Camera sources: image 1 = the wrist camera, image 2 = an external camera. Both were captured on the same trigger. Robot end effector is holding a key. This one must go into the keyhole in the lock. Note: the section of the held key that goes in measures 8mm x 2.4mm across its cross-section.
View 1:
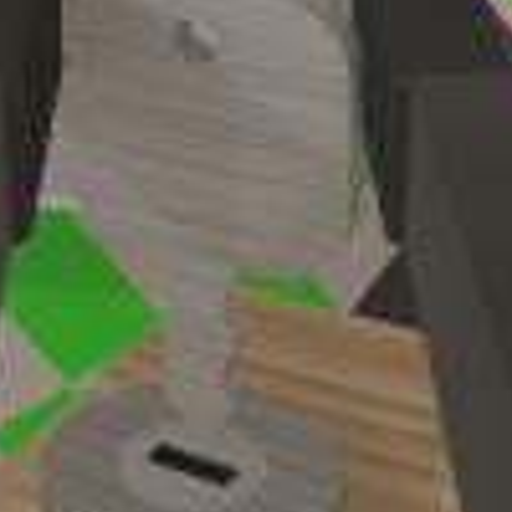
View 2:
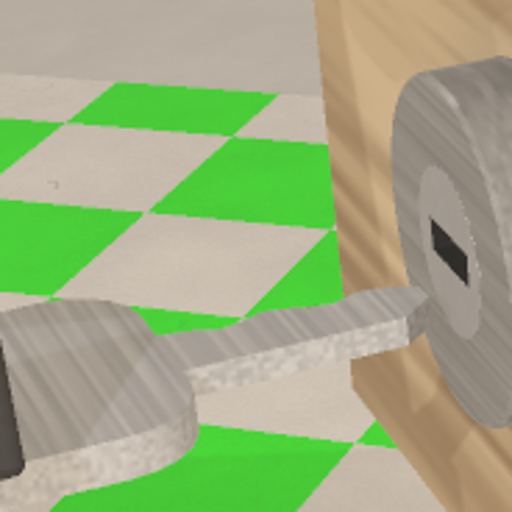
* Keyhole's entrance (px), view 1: (192, 465)
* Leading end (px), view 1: (210, 424)
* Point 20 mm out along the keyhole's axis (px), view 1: (192, 307)
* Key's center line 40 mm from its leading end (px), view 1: (204, 72)
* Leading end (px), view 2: (425, 304)
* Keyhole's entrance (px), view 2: (449, 251)
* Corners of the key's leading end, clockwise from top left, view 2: (419, 285), (429, 296), (432, 324), (421, 313)
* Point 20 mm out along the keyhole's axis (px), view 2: (206, 304)
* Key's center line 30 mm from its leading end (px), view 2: (59, 392)
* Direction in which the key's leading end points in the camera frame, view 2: [0.95, -0.21, 0.23]
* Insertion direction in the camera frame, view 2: [0.96, -0.20, 0.21]
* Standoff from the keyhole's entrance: 2 mm
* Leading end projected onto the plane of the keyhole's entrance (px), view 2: (454, 298)
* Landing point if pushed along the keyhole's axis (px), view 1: (210, 442)
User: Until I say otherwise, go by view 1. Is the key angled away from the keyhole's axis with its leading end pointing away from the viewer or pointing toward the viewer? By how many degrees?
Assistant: Toward, 1°
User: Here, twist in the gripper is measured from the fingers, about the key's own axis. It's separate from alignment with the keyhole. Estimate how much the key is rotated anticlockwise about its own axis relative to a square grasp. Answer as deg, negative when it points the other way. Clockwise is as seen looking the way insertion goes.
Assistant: -27
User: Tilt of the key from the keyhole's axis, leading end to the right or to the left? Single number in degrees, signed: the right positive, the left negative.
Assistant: 1
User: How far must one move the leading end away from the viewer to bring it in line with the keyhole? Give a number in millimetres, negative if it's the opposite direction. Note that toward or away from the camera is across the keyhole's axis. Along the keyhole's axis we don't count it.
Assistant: -4
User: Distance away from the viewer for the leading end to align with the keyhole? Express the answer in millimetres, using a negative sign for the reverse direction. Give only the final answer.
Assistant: -4
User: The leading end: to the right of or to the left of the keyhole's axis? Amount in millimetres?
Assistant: Right, 2 mm
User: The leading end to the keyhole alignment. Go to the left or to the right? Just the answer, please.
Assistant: Left
